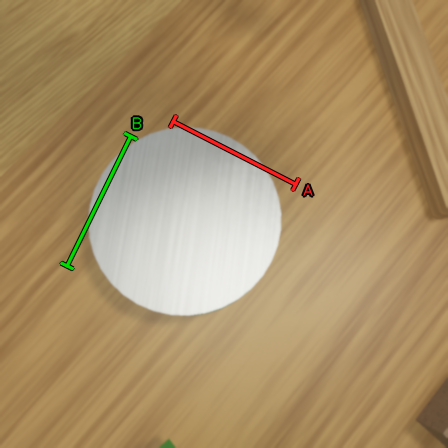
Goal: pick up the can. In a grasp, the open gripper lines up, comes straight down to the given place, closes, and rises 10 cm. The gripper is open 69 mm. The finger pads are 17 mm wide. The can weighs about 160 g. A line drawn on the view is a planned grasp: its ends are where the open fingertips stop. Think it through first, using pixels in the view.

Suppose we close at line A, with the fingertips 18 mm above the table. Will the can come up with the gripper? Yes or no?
Open fingertips: (173, 121) and (295, 184)
Way in: clear.
The fingers overlap it by 17 mm from their tips.
They meet a corner or a slope.
That's too steep for friction to hold.
Answer: No
